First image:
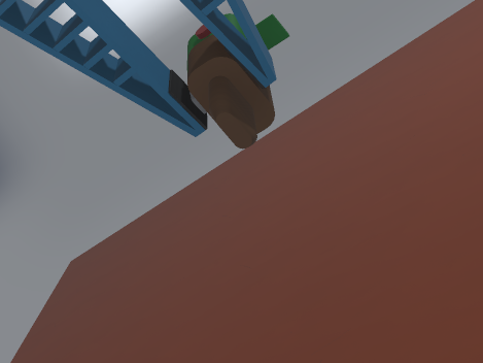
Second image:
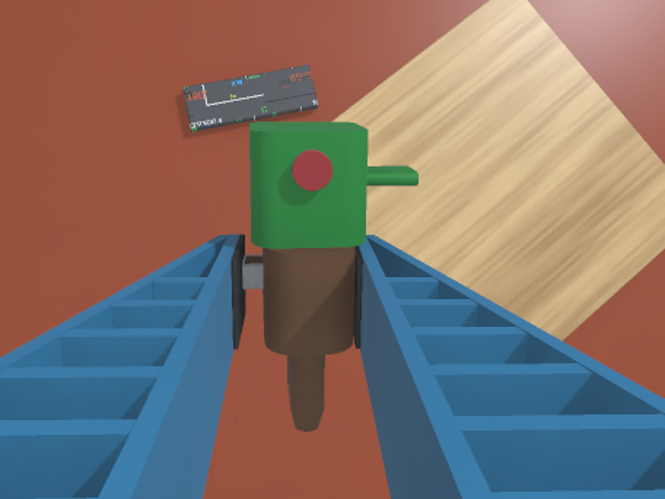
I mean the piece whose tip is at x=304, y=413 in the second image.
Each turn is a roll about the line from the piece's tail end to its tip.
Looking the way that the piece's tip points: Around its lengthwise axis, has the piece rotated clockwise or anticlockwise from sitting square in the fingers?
anticlockwise
